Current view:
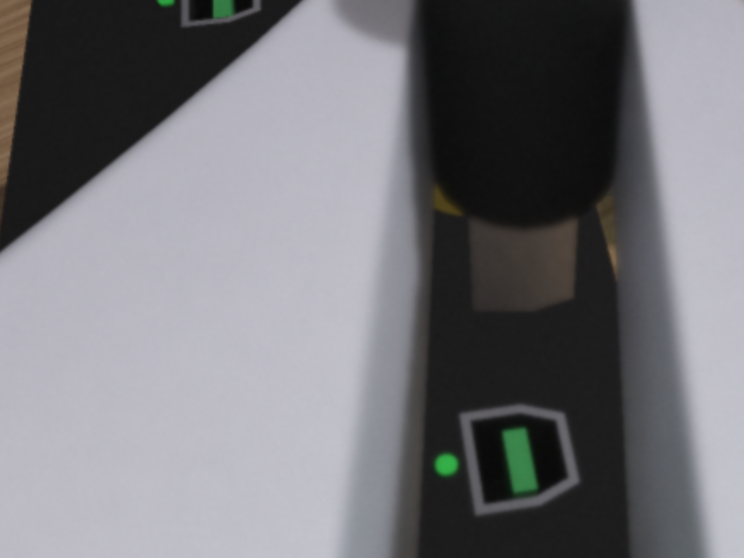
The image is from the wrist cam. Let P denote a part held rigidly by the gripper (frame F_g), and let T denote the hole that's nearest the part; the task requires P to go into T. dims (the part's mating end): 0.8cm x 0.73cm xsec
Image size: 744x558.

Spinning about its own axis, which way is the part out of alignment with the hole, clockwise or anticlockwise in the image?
It's out clockwise.
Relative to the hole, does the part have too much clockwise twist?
Yes.
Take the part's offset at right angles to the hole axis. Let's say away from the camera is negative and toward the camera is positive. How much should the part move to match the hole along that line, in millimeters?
-1.4 mm
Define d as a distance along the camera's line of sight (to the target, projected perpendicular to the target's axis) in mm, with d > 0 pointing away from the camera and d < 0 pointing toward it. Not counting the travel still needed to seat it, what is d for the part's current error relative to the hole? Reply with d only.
-1.4
